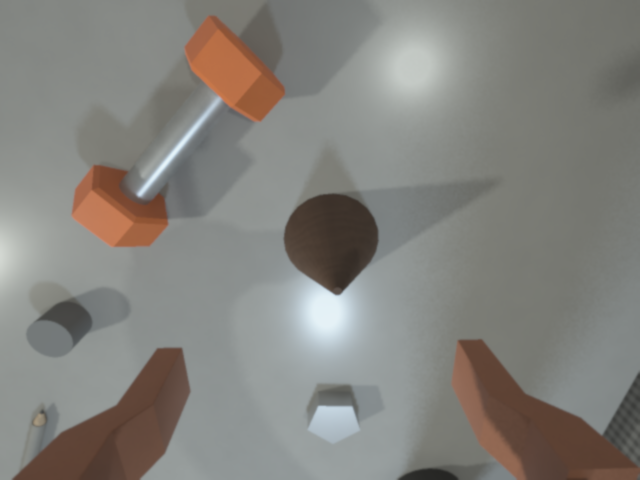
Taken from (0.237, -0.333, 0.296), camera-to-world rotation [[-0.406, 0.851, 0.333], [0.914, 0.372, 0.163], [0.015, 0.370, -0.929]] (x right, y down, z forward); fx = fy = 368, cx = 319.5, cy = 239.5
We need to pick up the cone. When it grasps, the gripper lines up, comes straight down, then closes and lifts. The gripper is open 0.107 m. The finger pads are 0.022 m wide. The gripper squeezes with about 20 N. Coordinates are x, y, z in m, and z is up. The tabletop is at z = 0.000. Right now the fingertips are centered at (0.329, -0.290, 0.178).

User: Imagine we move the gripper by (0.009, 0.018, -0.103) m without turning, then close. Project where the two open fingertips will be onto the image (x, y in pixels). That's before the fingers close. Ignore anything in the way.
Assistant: (257, 282) and (415, 278)

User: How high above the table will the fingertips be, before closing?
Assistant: 0.075 m

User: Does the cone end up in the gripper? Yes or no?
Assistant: Yes
